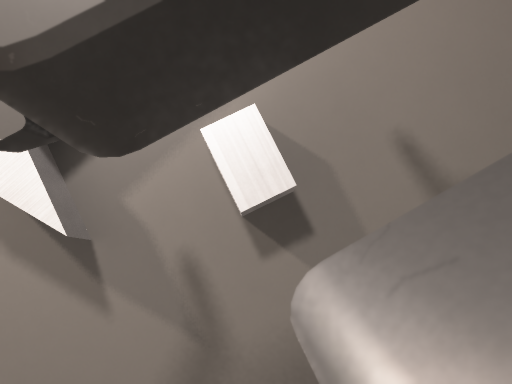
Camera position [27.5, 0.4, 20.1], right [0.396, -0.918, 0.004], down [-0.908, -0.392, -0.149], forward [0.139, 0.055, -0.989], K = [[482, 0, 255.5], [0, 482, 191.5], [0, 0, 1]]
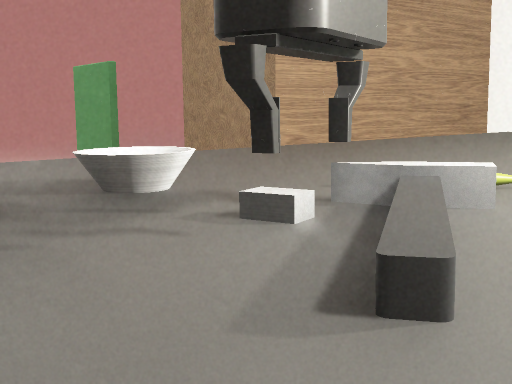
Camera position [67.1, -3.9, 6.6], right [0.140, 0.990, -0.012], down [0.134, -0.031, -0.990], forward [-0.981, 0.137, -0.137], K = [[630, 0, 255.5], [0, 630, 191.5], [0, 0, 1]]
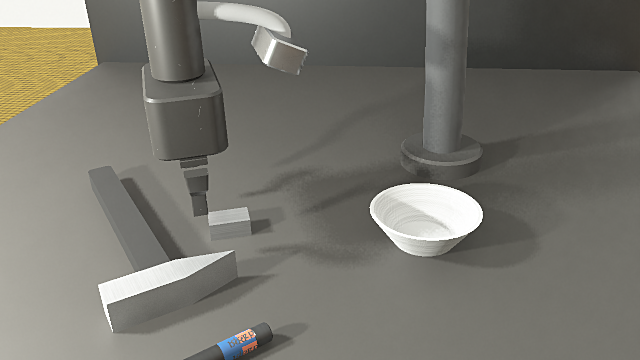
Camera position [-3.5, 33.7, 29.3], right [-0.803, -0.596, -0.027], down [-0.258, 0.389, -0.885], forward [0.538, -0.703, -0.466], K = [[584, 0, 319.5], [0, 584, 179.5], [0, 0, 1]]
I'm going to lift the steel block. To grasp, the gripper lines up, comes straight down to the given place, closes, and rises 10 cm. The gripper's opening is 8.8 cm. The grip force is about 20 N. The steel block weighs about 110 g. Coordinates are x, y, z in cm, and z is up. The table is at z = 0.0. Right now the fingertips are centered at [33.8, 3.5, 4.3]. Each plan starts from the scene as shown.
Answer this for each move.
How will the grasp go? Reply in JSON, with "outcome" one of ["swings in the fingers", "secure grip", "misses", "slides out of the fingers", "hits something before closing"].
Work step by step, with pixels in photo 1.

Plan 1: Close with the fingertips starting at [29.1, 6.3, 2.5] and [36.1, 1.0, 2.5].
Open fingertips: [125, 159] and [329, 50]
Their height above the table: 2.5 cm
Way in: clear.
Between the pads: nothing. They close 0.9 cm short of it.
Answer: {"outcome": "misses"}

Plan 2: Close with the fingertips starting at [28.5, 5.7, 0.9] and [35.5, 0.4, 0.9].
Open fingertips: [143, 187] and [330, 85]
Their height above the table: 0.9 cm
Way in: clear.
The fingers overlap it by 0.7 cm from their tips.
Width at the pads: 2.4 cm
Once gripped, the pads press on it head-on.
Weight: about 110 g
Center of mass: [248, 161], 1.1 cm horizontally from the middle of where it's gripped
The pads can hold that.
Answer: {"outcome": "secure grip"}
